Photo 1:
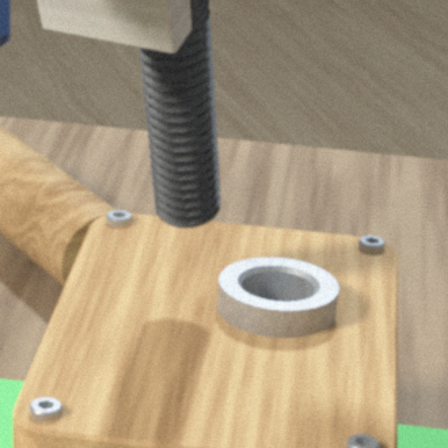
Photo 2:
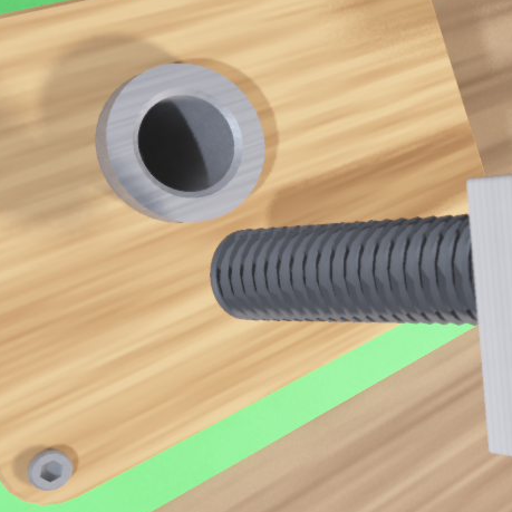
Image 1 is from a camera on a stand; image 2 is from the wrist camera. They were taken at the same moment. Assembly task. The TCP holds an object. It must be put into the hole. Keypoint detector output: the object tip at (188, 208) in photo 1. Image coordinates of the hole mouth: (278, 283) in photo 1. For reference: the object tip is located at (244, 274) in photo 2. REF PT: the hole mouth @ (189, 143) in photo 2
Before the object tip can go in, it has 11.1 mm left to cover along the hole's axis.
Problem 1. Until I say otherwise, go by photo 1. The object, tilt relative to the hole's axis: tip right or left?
right
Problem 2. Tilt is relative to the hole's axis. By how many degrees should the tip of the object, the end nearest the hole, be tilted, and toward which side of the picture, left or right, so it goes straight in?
6° to the left
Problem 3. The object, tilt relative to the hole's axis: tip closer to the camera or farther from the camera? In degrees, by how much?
farther, 18 deg
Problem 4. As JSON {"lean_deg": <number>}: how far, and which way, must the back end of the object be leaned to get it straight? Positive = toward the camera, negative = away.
{"lean_deg": -18}
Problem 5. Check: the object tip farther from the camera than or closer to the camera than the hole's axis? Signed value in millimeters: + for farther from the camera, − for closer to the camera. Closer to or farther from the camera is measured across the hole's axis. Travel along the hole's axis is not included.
5
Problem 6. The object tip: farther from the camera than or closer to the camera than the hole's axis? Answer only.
farther
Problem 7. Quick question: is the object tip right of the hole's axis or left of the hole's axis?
left
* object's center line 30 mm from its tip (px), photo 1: (177, 69)
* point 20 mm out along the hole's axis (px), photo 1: (289, 178)
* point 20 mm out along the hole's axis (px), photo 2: (247, 128)
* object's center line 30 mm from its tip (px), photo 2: (432, 270)
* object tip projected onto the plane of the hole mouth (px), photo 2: (213, 272)
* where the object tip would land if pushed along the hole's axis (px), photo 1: (184, 264)
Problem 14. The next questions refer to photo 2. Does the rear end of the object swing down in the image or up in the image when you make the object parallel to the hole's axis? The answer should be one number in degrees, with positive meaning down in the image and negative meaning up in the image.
0
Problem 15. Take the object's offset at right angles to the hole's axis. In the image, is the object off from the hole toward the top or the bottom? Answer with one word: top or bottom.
bottom
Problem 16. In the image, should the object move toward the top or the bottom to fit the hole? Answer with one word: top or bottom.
top
